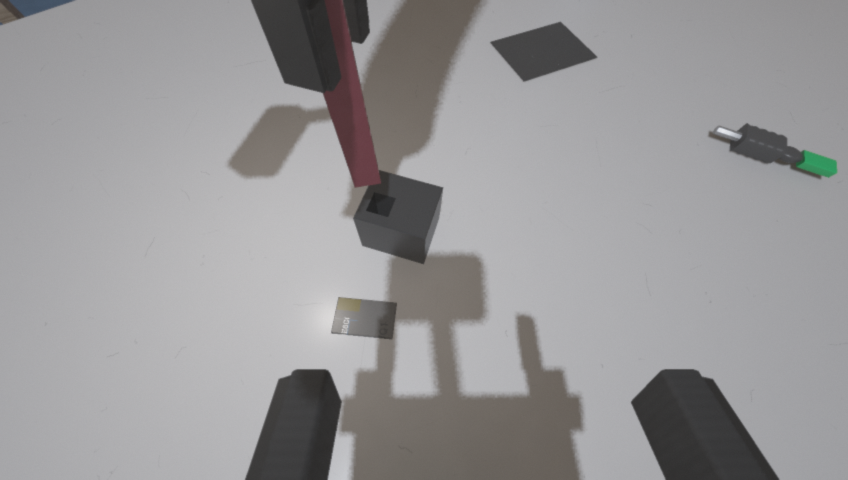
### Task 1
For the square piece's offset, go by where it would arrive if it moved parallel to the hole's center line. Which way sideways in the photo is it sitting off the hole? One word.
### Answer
left
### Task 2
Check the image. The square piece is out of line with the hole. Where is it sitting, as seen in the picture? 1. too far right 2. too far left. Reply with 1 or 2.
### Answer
2
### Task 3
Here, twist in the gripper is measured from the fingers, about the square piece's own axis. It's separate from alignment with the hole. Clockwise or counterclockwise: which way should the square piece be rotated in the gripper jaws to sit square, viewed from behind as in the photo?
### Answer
Clockwise
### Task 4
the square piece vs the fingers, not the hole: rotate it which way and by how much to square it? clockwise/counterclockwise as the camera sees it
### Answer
clockwise, 28.7°
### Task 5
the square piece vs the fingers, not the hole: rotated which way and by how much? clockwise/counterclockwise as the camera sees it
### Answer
counterclockwise, 28.7°
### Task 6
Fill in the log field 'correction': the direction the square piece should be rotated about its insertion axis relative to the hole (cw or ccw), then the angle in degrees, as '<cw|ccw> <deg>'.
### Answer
cw 28.7
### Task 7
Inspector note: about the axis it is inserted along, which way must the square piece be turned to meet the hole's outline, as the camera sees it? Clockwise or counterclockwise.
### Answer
clockwise
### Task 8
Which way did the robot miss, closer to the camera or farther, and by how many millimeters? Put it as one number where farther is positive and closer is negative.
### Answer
+2 mm
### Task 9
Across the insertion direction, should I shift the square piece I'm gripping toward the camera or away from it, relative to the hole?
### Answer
I should shift it toward the camera.
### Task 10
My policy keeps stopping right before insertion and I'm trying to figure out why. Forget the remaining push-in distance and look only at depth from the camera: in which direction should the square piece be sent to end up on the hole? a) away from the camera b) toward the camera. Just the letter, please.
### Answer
b
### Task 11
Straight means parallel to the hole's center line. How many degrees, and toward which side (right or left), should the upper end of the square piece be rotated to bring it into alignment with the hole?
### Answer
2.2° to the right
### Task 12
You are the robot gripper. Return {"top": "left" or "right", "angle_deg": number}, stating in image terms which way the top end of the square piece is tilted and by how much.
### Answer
{"top": "left", "angle_deg": 2.2}
